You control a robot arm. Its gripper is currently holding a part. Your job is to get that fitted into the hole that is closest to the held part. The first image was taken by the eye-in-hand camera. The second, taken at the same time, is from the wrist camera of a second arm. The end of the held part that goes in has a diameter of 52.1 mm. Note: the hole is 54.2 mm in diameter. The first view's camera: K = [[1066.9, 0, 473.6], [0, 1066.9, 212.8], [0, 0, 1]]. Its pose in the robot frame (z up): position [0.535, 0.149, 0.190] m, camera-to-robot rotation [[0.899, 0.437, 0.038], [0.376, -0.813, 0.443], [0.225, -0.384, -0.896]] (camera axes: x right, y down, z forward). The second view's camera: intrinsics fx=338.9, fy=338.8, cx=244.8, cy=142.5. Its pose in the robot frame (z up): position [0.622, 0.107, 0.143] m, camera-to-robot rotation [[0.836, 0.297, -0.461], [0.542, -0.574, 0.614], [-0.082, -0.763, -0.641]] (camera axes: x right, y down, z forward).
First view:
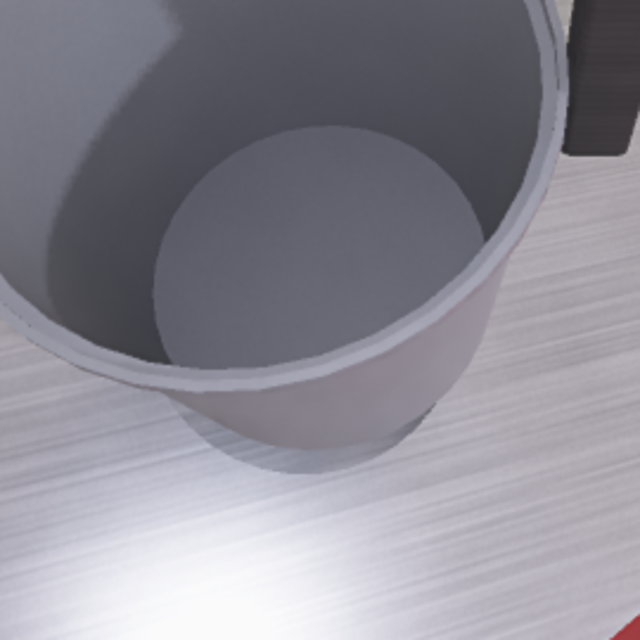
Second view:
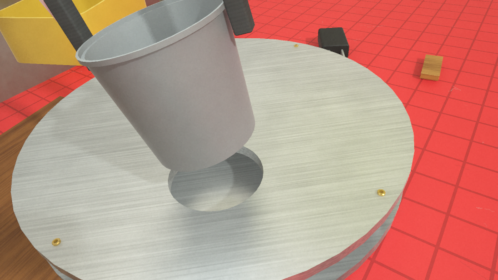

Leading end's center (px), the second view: (205, 135)
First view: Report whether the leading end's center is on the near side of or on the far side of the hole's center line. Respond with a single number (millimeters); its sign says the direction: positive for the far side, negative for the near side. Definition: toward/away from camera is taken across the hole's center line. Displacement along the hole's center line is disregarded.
-2.6
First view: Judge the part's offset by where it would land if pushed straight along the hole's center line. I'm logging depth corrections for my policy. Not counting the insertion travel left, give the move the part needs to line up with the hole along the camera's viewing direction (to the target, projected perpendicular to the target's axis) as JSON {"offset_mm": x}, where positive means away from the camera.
{"offset_mm": 2.6}
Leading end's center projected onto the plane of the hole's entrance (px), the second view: (214, 176)
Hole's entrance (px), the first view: (307, 318)
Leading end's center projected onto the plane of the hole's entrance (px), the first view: (305, 332)
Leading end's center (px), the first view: (322, 276)
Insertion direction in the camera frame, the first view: [-0.22, 0.38, 0.90]
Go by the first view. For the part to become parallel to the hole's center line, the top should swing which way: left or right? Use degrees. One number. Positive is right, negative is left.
13
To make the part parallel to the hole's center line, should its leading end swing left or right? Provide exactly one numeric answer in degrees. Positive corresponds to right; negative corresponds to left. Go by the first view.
-13
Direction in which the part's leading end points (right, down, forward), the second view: [0.30, 0.76, 0.58]
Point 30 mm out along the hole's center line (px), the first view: (324, 259)
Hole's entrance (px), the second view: (215, 173)
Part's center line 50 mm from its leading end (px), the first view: (261, 117)
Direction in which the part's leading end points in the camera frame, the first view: [0.00, 0.40, 0.92]
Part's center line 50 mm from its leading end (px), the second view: (161, 43)
